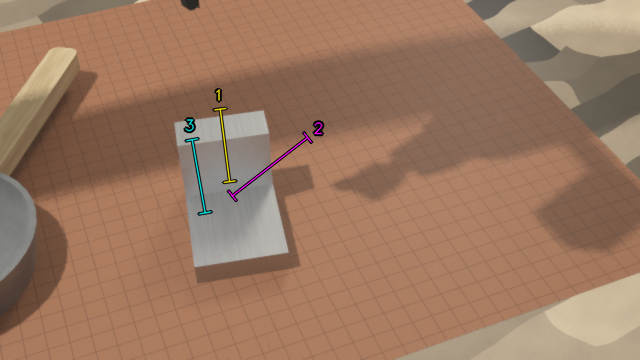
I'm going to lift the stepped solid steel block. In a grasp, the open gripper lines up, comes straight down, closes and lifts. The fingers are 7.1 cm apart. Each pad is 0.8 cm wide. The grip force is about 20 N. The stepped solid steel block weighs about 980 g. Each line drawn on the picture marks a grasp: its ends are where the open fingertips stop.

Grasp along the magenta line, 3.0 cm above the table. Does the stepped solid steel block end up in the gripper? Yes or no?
No

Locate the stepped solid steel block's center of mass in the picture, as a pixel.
(229, 190)
